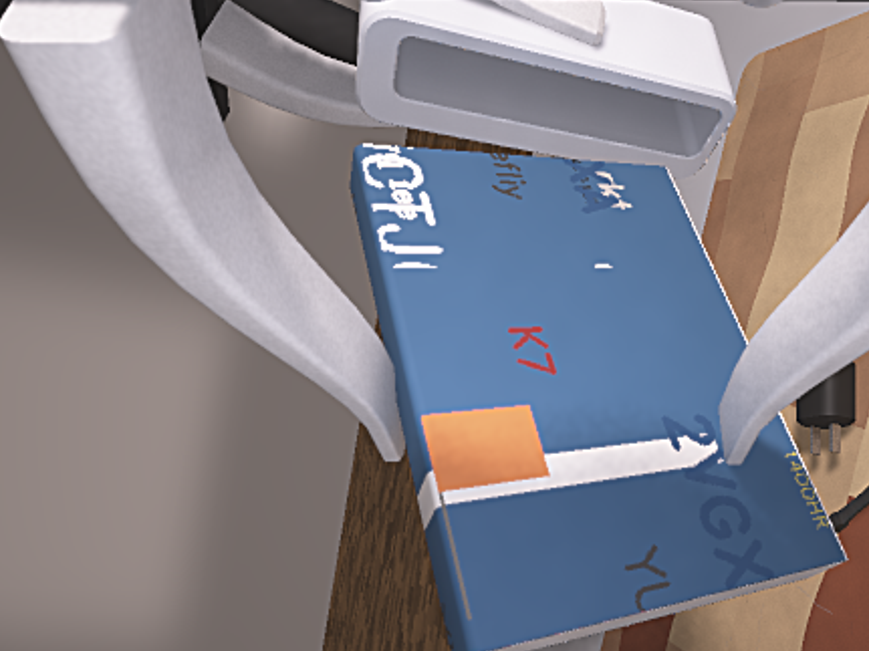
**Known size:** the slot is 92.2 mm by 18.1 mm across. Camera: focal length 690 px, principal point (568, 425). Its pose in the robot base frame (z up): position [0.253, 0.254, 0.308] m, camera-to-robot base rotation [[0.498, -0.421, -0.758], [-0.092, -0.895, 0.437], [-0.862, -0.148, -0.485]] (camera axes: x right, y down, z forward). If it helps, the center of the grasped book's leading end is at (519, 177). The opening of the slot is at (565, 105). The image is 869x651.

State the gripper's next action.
Tilt the grasped book's tail end 10° left and 3° towards the camera, pivoting on its leading end. Shift the grasped book 1.5 cm right and 0.6 cm towards the camera. Then slide it straight in.

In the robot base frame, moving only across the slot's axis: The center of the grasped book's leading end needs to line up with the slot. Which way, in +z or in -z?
-z

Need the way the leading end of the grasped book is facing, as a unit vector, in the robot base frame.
[-0.06, 0.98, 0.19]

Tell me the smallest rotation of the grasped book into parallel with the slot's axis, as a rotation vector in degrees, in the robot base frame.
[-10, 0, -4]

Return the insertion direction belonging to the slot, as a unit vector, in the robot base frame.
[0.00, 1.00, 0.01]

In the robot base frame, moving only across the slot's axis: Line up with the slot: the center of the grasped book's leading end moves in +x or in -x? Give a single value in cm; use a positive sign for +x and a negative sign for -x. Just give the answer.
1.3

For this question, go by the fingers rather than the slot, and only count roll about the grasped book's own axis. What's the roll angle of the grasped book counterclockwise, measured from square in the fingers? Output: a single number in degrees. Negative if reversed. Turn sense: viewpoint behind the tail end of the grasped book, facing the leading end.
-20

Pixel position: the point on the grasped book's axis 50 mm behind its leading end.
(571, 327)

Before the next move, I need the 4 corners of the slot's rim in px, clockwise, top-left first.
(400, 35), (725, 112), (695, 160), (392, 97)

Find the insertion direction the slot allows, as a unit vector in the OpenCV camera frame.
[-0.10, -0.90, 0.43]

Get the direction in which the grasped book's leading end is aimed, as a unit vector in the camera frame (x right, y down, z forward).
[-0.28, -0.88, 0.39]

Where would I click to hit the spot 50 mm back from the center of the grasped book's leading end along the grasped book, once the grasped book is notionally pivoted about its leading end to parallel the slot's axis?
(535, 330)

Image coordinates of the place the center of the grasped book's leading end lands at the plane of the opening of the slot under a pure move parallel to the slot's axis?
(515, 129)

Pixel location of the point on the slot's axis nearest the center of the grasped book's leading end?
(573, 153)
